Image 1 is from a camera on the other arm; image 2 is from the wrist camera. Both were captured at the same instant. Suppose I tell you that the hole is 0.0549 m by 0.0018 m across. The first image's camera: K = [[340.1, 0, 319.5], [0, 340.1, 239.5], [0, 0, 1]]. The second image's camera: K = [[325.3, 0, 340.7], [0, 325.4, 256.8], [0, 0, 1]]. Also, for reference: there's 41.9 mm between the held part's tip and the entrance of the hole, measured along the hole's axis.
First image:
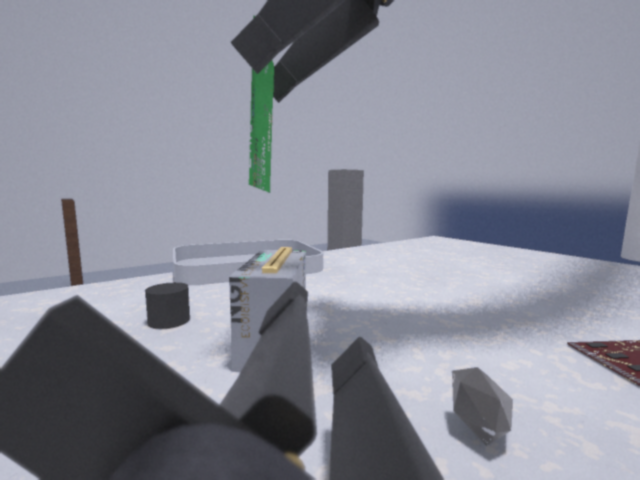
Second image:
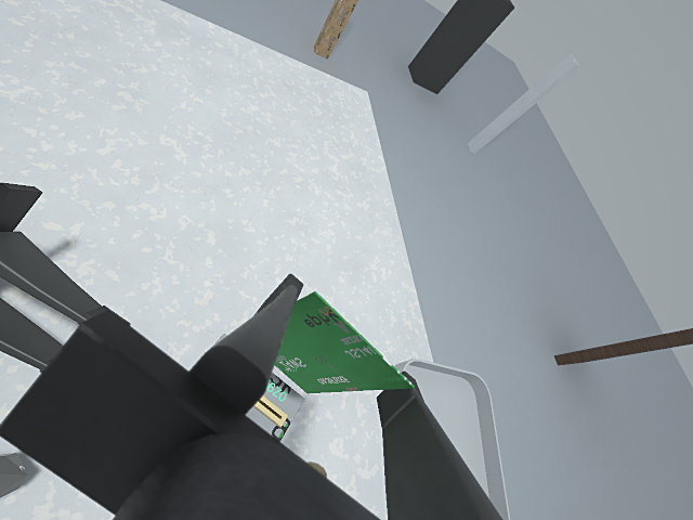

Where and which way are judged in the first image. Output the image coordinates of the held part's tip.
[260, 189]
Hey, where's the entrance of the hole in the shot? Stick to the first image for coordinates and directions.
[278, 255]
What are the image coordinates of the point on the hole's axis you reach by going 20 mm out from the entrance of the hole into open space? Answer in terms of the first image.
[278, 224]
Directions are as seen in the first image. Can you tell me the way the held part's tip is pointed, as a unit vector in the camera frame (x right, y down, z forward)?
[-0.04, 1.00, 0.06]
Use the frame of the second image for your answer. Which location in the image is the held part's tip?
[273, 363]
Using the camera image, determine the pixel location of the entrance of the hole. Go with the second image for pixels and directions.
[249, 392]
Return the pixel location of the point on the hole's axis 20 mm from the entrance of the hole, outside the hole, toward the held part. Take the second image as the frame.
[258, 388]
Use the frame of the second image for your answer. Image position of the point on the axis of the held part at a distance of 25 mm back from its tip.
[293, 358]
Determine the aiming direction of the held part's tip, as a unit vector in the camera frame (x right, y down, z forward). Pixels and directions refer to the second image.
[-0.56, 0.34, 0.76]
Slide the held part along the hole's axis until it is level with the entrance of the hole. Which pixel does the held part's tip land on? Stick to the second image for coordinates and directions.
[252, 374]
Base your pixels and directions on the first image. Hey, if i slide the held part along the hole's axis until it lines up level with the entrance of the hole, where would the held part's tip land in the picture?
[262, 257]
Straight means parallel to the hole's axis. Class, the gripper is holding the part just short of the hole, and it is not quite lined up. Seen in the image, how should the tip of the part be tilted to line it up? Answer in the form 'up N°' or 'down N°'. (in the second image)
down 6°
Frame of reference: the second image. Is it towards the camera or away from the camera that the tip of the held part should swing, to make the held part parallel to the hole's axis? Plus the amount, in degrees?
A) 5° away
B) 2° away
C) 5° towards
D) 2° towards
B
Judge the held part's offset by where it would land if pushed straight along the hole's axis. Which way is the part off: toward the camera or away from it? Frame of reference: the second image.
Away from the camera, 5.6 mm.
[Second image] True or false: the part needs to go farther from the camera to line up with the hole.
False
